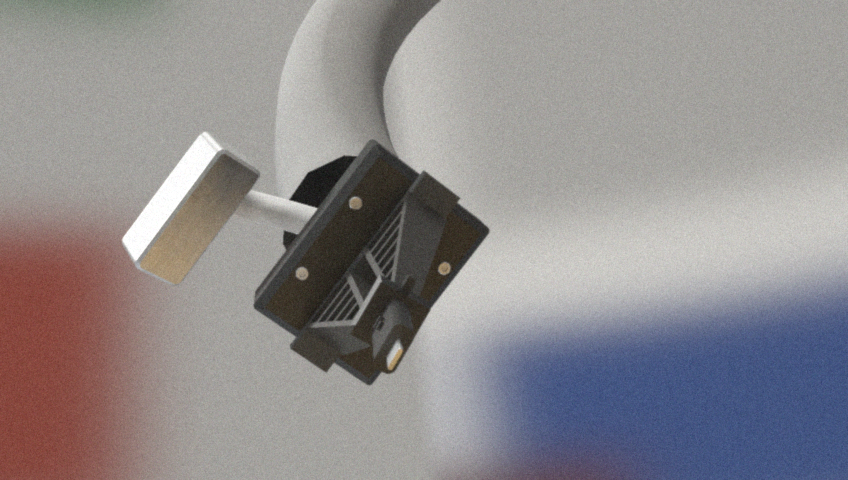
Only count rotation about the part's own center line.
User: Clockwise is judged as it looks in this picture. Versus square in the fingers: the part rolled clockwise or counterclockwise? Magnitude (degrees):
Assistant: counterclockwise, 7 degrees
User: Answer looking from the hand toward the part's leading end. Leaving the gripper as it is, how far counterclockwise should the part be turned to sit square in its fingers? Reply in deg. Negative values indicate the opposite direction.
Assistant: 7
